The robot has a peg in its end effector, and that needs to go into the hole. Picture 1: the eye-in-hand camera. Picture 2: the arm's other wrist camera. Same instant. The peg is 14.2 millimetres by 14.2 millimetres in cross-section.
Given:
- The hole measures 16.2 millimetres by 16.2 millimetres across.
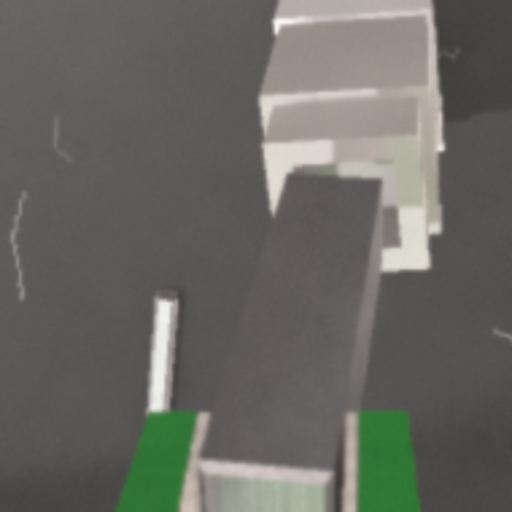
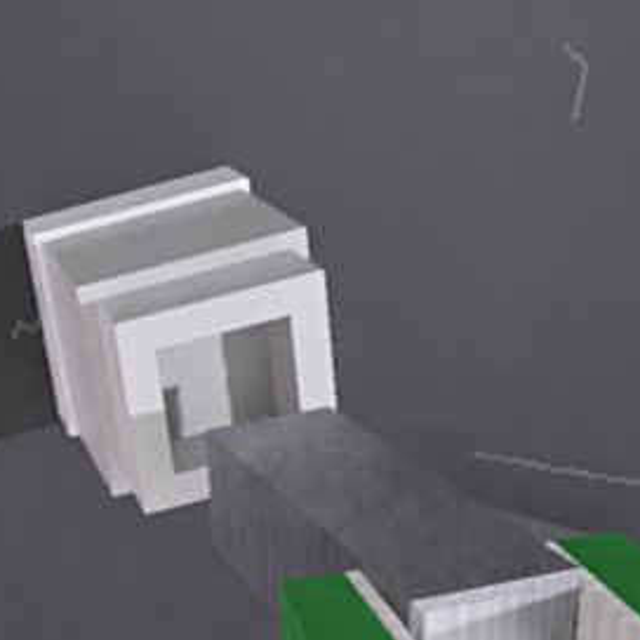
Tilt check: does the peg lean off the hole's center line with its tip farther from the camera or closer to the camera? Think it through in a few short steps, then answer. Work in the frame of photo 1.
If it were straight, the peg would be seen about 35° from end-on
It's seen about 38° from end-on
Its back end leans 38 - 35 = 3° farther from the camera, so its tip points closer to the camera
Final answer: Closer
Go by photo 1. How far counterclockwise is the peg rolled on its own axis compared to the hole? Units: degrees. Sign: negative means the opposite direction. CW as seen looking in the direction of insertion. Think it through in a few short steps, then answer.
Across its tip, its midline runs from (294, 210) to (377, 215)
Matched to the hole, that would run from (294, 213) to (377, 212)
So it's rolled about 5° clockwise
Final answer: -5
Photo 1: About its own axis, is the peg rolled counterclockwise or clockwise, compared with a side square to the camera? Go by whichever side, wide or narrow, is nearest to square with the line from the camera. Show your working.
Across its tip, its midline runs from (294, 210) to (377, 215)
Square to the camera, that would run from (295, 203) to (377, 222)
So it's rolled about 11° counterclockwise
Final answer: Counterclockwise
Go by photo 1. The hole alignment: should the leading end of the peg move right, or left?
Right
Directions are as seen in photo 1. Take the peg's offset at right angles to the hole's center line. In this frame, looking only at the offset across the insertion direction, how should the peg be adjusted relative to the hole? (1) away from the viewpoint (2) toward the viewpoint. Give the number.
1
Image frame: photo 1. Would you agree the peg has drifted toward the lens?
Yes
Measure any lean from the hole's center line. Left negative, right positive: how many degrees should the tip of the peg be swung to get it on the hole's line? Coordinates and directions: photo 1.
-4°
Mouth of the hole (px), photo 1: (347, 207)
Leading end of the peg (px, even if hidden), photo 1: (336, 213)
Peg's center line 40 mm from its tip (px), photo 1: (286, 433)
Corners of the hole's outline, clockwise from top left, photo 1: (291, 165), (393, 159), (401, 247), (302, 253)
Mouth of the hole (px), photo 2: (231, 396)
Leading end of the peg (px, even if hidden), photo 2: (266, 474)
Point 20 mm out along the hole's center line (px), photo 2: (282, 453)
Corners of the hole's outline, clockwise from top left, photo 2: (154, 349), (291, 314), (304, 442), (174, 475)
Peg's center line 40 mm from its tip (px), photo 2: (430, 611)
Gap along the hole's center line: 10.6 mm
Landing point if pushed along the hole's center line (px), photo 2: (240, 444)
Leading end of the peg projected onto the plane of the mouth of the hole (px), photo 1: (340, 173)
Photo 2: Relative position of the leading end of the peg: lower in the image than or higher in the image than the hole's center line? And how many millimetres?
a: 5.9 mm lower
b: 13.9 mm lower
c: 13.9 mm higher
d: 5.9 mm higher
a
